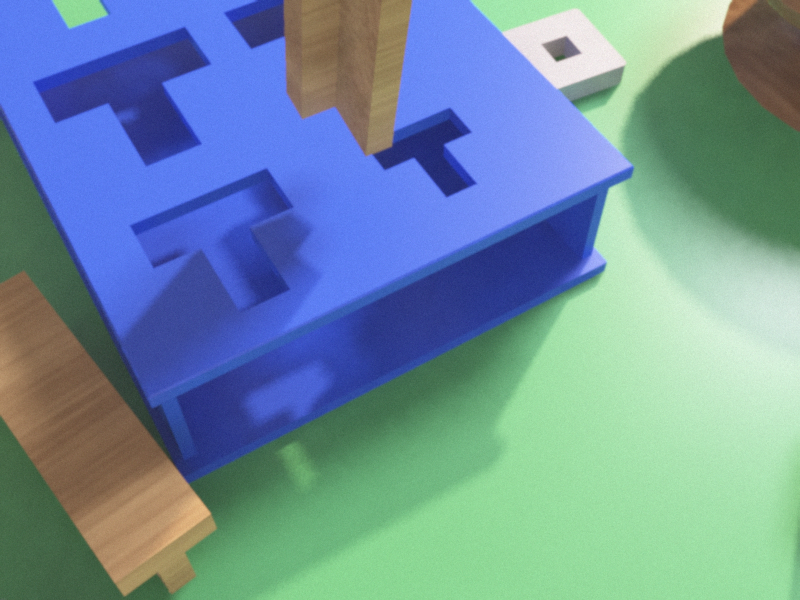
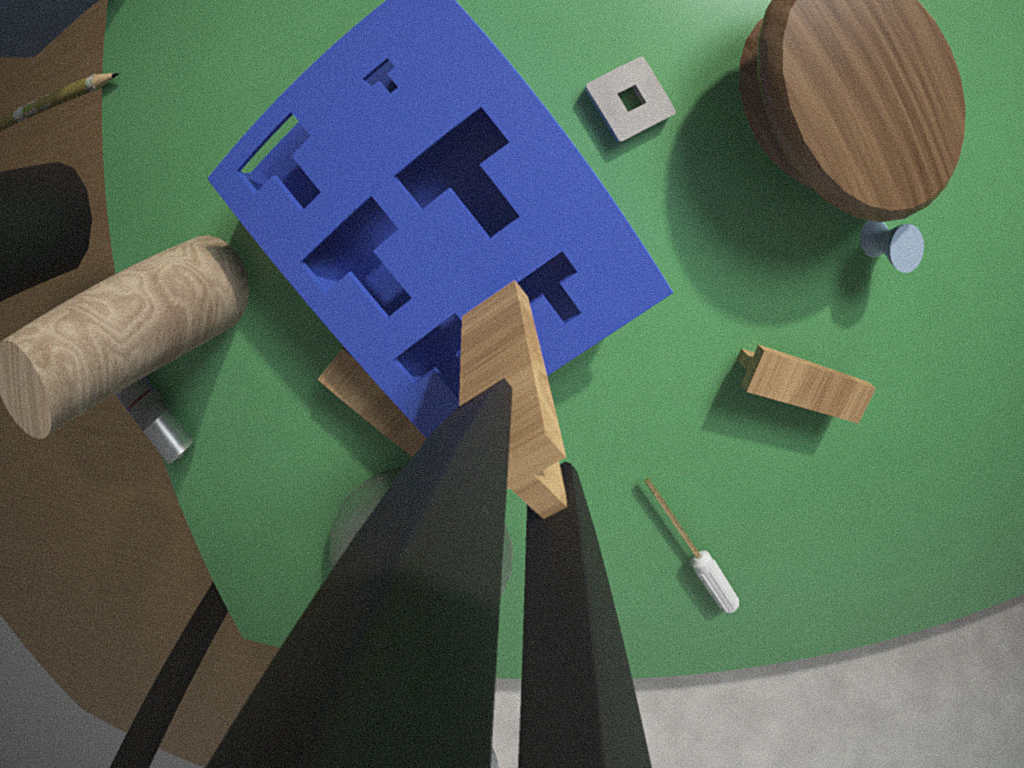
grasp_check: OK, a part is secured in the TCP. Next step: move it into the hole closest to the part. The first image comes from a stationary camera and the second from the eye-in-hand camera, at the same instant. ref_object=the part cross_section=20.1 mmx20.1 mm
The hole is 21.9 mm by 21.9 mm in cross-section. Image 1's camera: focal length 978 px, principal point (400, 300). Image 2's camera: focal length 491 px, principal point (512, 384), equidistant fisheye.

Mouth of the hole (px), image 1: (434, 157)
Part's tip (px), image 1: (354, 112)
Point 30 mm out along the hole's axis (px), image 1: (438, 45)
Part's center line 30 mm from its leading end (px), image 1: (363, 6)
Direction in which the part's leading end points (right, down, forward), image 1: [-0.09, 0.43, 0.90]
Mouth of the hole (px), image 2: (554, 294)
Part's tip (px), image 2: (506, 321)
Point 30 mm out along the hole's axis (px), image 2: (559, 321)
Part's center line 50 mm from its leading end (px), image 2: (520, 419)
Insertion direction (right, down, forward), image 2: [0.04, -0.43, 0.90]
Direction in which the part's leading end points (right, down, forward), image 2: [-0.07, -0.56, 0.83]
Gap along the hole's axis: 15.8 mm
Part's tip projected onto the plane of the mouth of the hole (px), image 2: (508, 307)
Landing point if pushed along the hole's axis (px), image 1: (357, 167)
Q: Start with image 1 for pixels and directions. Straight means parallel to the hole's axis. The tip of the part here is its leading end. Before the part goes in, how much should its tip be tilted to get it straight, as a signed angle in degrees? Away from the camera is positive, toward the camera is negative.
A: -10°
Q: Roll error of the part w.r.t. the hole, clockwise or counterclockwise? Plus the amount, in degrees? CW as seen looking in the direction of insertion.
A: Clockwise, 1 deg
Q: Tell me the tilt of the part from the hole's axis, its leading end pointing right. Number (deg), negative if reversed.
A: -5
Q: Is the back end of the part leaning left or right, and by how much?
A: Right, 5°
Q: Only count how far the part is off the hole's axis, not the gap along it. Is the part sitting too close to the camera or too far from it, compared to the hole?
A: Too close
